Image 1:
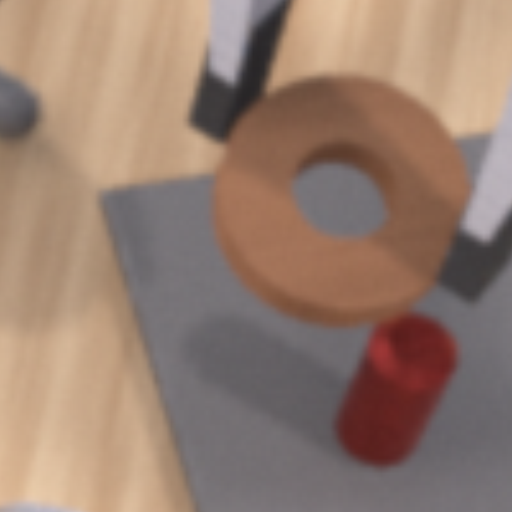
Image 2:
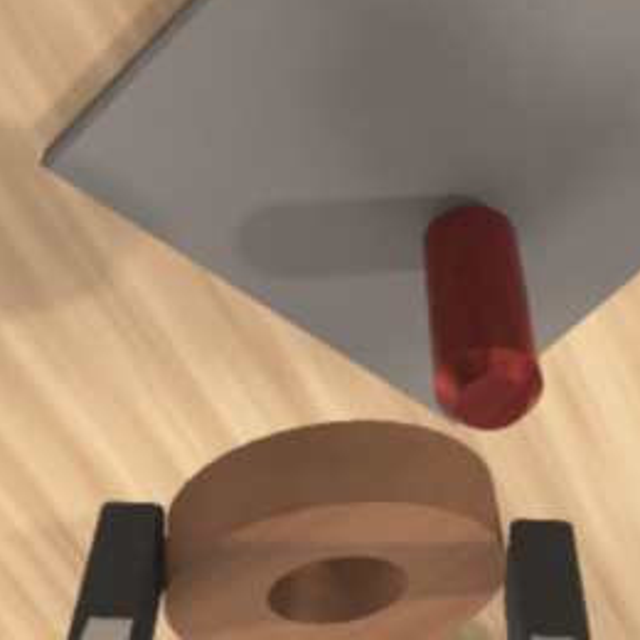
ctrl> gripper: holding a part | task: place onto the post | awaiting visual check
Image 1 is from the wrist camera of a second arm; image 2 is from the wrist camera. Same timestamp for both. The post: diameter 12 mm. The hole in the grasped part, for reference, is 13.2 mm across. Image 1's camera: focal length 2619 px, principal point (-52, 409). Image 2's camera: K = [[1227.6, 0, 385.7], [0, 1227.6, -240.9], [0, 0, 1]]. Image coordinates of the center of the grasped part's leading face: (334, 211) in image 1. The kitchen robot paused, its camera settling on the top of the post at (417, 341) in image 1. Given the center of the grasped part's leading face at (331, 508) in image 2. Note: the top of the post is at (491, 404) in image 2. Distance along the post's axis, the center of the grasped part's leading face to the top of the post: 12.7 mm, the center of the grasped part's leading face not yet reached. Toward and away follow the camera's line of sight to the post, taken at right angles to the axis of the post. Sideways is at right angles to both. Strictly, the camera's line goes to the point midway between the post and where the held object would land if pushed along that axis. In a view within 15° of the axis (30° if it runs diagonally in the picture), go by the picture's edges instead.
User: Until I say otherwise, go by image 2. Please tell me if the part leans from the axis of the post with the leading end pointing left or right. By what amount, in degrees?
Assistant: Left, 4 degrees
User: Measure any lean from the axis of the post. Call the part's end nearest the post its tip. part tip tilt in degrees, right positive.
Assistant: -4
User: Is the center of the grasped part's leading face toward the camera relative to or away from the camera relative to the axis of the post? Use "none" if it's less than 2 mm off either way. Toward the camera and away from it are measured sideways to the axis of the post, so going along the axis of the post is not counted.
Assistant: Toward
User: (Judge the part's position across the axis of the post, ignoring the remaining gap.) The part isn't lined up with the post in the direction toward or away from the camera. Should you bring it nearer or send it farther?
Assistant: Farther
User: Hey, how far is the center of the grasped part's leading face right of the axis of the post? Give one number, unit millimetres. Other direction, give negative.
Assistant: -16.9
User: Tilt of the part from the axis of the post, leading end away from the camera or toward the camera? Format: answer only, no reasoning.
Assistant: Toward
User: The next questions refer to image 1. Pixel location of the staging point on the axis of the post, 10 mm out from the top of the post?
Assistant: (436, 301)
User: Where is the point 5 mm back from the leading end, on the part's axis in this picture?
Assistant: (341, 196)
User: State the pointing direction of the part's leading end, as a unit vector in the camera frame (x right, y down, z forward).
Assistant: [-0.04, 0.30, 0.95]
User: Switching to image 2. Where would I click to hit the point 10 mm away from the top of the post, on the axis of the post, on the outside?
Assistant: (502, 489)
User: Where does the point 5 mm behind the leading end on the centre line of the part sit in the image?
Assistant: (336, 564)
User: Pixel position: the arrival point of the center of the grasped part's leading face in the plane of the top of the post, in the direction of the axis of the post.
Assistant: (332, 397)
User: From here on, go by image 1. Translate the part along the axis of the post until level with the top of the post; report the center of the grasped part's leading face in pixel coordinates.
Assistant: (314, 264)
